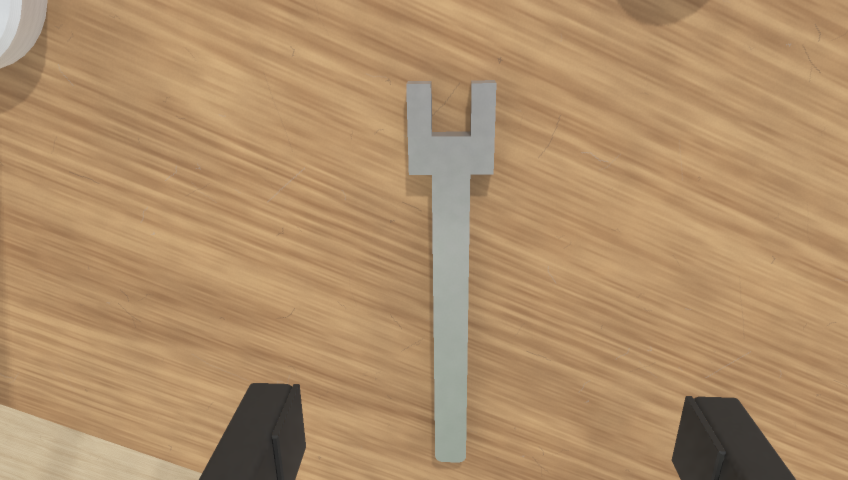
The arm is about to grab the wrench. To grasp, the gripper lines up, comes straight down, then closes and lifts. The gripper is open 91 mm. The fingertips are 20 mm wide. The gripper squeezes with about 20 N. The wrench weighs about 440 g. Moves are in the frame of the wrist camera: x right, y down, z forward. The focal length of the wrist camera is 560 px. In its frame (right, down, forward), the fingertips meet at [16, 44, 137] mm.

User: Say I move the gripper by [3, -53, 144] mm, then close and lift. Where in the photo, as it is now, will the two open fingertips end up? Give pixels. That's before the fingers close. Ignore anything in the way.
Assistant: [371, 221] and [553, 224]

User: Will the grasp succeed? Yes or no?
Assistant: No

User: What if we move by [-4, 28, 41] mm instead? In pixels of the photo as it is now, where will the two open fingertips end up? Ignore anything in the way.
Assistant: [317, 461] and [604, 472]

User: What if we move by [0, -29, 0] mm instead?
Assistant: [303, 300] and [677, 308]

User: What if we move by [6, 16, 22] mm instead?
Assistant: [339, 446] and [661, 457]

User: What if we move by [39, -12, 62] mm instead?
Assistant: [448, 328] and [708, 335]

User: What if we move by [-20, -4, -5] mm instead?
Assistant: [215, 403] and [599, 415]
